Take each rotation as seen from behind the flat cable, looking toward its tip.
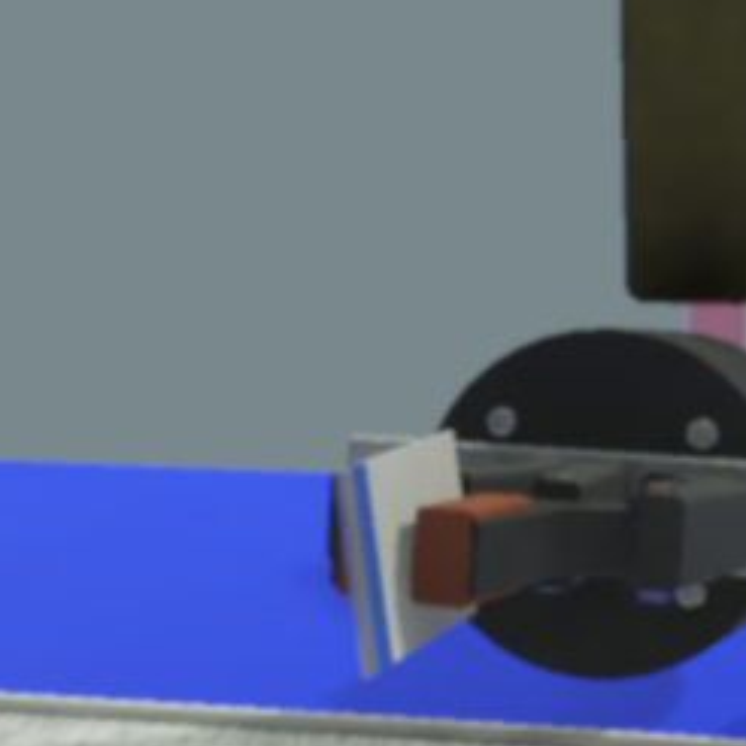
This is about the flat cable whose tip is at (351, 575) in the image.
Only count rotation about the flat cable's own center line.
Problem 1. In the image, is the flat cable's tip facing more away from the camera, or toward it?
Toward

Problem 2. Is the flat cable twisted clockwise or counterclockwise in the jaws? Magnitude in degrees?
10° clockwise
